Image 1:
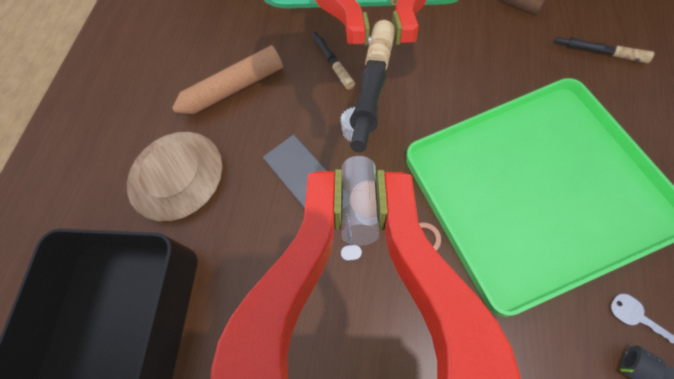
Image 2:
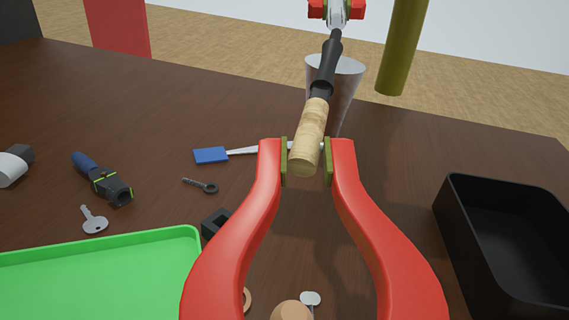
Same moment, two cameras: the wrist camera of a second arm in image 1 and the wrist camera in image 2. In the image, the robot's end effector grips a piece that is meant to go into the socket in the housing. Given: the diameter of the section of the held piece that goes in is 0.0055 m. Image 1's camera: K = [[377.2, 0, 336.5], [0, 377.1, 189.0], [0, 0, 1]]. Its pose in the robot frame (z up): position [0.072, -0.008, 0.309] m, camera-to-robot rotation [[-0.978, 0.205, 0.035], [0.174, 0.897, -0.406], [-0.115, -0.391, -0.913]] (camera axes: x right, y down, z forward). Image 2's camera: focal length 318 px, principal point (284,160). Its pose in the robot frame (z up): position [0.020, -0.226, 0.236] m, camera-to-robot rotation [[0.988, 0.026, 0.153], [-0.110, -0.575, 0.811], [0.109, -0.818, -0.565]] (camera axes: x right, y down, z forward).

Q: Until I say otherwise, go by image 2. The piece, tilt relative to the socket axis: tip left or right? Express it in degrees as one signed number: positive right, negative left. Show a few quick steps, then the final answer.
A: Tip at (336,32)
50 mm back along its center line: (318,102)
If it were straight, that would be at (339,101)
The difference has a component of 21.1 px left
At about 2.59 px/mm, that's 21.1 / 2.59 = 8.1 mm
Its back end leans asin(8.1 / 50) = 9° that way, so its tip points right
Answer: 9

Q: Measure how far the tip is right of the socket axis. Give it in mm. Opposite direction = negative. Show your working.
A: Tip at (336,32), socket at (336,22)
Gap along the axis ≈ 9.3 mm
Pushed straight in, it lands at (336,23)
Its miss has a component of 0.1 px left
Scale that way ≈ 2.03 px/mm
Offset = 0.1 / 2.03 = 0.0 mm
Answer: 0.0

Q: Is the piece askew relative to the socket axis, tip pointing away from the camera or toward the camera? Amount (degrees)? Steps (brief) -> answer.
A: Tip at (336,32)
50 mm back along its center line: (318,102)
If it were straight, that would be at (339,101)
The difference has a component of 0.6 px away from the camera
At about 1.96 px/mm, that's 0.6 / 1.96 = 0.3 mm
Its back end leans asin(0.3 / 50) = 0° that way
Answer: 0 degrees
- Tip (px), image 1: (358,146)
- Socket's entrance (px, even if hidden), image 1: (358,166)
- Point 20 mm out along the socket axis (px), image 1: (357,124)
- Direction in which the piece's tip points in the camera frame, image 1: [-0.18, 0.73, -0.66]
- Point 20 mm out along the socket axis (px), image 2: (337,44)
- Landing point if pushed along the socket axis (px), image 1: (358,167)

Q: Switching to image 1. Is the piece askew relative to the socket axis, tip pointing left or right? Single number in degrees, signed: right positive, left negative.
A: -9

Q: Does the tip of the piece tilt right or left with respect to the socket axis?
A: Left
